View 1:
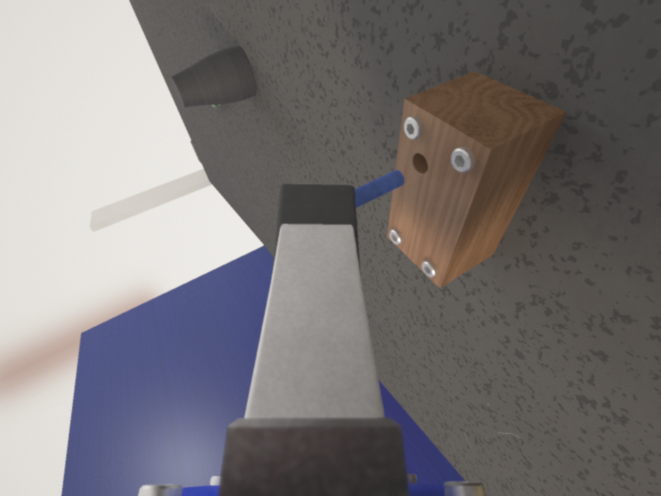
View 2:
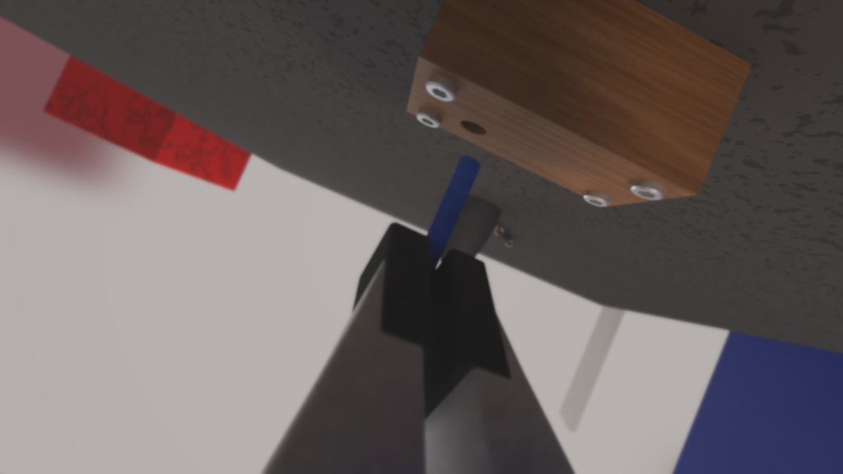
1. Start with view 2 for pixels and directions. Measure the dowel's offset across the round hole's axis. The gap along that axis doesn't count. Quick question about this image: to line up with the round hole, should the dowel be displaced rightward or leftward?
It should be displaced leftward.
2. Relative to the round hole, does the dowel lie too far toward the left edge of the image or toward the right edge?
It lies too far toward the right edge.
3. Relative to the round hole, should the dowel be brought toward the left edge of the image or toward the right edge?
It should be brought toward the left edge.
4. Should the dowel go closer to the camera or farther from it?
Closer
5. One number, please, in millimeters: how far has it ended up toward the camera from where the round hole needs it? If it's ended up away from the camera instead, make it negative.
-1.3 mm
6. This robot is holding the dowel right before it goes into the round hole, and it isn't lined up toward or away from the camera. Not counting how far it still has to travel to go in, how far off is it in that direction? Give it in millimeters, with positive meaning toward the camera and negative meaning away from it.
-1.3 mm
